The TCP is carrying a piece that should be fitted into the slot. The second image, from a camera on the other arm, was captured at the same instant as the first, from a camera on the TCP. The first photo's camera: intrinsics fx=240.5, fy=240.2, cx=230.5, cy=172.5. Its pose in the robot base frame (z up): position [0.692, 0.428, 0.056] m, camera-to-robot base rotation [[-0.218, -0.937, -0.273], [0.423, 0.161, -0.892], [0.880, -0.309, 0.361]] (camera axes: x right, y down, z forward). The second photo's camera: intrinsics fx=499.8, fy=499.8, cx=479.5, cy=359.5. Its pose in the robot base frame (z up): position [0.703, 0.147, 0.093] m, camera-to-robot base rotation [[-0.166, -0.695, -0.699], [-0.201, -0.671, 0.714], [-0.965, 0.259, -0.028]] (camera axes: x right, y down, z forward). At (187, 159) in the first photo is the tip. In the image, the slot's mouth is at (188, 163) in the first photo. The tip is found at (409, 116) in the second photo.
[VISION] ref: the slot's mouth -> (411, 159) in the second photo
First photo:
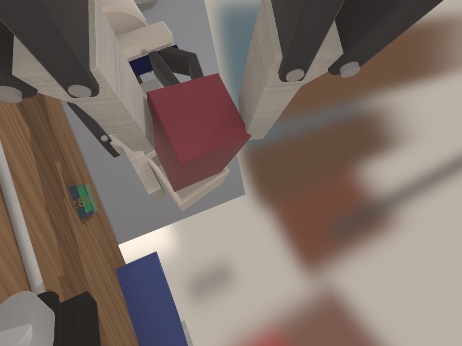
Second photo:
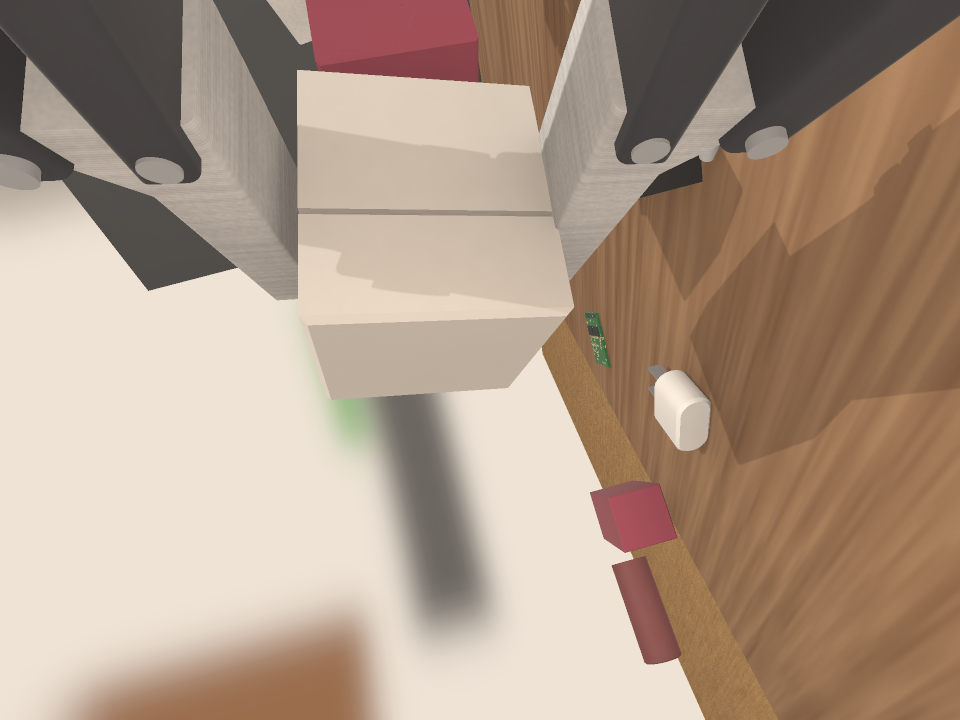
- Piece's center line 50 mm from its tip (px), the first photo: (197, 126)
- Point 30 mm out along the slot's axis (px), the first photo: (187, 149)
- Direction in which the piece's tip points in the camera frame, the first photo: [-0.26, 0.26, 0.93]
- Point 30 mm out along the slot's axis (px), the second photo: (402, 60)
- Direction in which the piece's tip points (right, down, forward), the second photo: [0.23, 0.91, -0.33]
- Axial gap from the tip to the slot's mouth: 0.0127 m
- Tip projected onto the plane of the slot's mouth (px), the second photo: (413, 160)
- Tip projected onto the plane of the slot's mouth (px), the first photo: (187, 164)

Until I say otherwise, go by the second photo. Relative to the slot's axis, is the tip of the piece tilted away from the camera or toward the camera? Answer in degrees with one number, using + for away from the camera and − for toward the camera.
-1

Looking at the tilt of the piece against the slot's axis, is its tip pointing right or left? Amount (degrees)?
Right, 6°

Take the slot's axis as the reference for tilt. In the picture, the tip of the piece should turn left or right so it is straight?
left

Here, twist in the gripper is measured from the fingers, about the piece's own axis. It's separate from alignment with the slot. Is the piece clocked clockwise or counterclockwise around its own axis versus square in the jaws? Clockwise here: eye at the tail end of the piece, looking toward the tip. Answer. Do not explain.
Counterclockwise

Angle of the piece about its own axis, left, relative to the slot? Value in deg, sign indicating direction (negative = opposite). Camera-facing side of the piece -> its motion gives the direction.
10

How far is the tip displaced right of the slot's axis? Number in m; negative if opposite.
0.0003
